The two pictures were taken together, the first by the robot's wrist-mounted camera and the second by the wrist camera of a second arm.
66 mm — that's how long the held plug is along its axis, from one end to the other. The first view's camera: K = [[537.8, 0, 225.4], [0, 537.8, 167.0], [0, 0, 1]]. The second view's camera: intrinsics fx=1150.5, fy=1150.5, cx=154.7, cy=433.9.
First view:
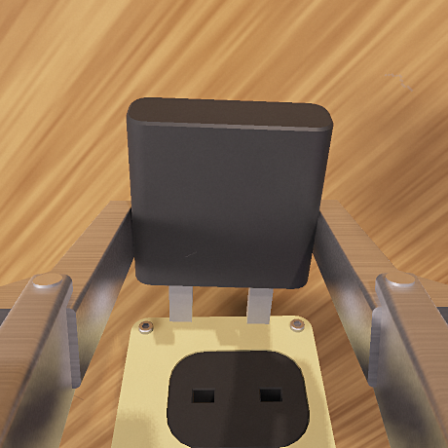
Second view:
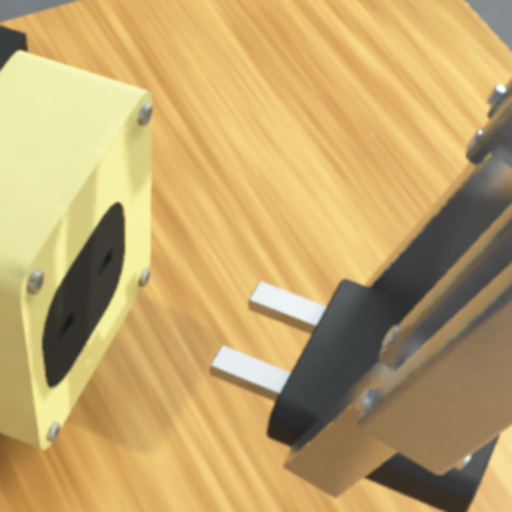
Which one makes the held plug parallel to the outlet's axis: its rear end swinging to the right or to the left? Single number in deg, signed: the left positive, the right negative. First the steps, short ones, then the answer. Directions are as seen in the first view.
Tip at (219,318)
50 mm back along its center line: (227,171)
If it were straight, that would be at (218,171)
The difference has a component of 9.1 px to the right
At about 4.18 px/mm, that's 9.1 / 4.18 = 2.2 mm
Its rear end leans asin(2.2 / 50) = 3° that way, so its tip points to the left
Answer: 3
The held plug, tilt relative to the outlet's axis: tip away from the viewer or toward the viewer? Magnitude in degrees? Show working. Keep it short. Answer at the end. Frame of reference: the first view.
If it were straight, the held plug would be seen about 43° from end-on
It's seen about 43° from end-on
Its rear end leans 43 - 43 = 0°
Answer: 0°
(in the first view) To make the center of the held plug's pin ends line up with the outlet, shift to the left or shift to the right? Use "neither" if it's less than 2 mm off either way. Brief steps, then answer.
Tip at (219,318), outlet at (237,395)
Gap along the axis ≈ 36.5 mm
Pushed straight in, it lands at (220,398)
Its miss has a component of 17.2 px to the left
Scale that way ≈ 3.08 px/mm
Offset = 17.2 / 3.08 = 5.6 mm
Answer: Right
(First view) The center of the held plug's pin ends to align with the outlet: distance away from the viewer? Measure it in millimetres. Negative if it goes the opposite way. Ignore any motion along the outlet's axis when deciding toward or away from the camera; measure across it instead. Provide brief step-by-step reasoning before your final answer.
The first view: tip at (219,318), outlet at (237,395)
The second view: tip at (234,326), outlet at (86,296)
Let g be the gap along the axis, d the offset away from the first view's camera, and s the offset to the right in the first view
s ≈ -5.6 mm
In the first view it looks 20.1 mm out along the axis: 0.58 g + 0.81 d + 0.02 s = 20.1
In the second view it looks 35.5 mm out along the axis: 0.95 g + 0.24 d - 0.18 s = 35.5
Solving: g = 36.6 mm, d = -1.3 mm
Answer: 1.3
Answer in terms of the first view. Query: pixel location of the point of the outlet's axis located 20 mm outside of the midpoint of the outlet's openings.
(238,353)
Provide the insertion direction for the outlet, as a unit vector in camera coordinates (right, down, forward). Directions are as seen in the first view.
[0.00, 0.85, 0.53]
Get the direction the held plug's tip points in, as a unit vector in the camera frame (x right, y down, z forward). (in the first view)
[-0.04, 0.85, 0.52]
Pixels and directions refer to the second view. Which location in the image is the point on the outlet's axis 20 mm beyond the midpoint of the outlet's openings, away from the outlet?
(161,323)
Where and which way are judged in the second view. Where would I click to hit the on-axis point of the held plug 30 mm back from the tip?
(351,373)
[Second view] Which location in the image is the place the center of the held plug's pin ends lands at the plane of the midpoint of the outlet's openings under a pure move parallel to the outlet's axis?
(96,277)
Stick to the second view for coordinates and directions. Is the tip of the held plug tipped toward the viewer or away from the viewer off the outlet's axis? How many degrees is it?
Away, 1°
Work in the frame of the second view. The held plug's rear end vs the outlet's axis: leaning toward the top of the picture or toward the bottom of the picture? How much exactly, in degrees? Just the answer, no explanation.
Down, 2°
